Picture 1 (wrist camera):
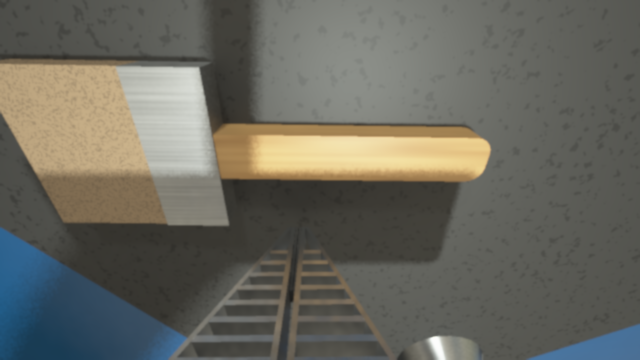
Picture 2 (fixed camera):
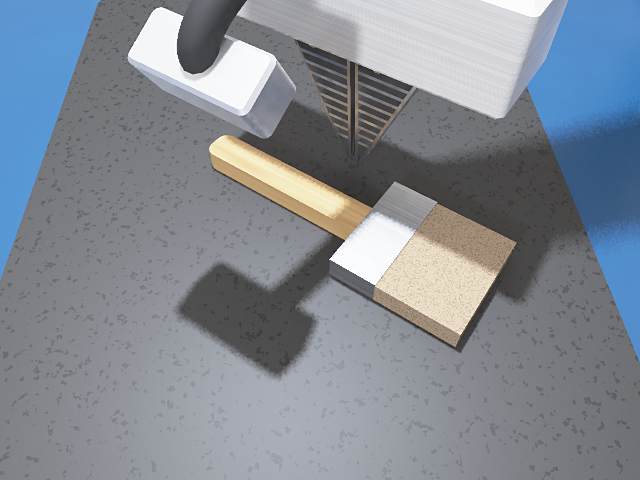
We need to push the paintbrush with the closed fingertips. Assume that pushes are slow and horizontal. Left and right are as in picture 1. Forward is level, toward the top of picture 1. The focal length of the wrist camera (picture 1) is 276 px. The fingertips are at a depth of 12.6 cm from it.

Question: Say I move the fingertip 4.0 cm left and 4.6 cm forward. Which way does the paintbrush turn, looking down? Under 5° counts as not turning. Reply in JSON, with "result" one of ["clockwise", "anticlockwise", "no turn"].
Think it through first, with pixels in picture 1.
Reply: The push goes from [299, 232] to [186, 138].
In picture 1, it goes mostly left.
The center of mass is at [205, 151].
The push's line passes through the center of mass.
Pushing left, through the center of mass, slides it with almost no turn.
Answer: {"result": "no turn"}
